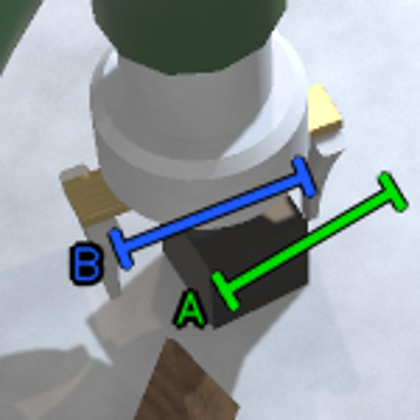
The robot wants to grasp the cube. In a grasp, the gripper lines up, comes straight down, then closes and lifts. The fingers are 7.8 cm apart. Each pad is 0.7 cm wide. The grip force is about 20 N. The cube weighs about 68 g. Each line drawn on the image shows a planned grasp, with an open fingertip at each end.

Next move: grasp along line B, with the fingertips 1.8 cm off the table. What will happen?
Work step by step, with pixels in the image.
Open fingertips: (120, 249) and (304, 176)
Way in: clear.
The fingers overlap it by 2.4 cm from their tips.
Width at the pads: 4.2 cm
Once gripped, the pads press on it head-on.
Weight: about 68 g
Center of mass: (233, 237), 1.7 cm horizontally from the middle of where it's gripped
The pads can hold that.
Answer: It's held firmly, and lifts cleanly.
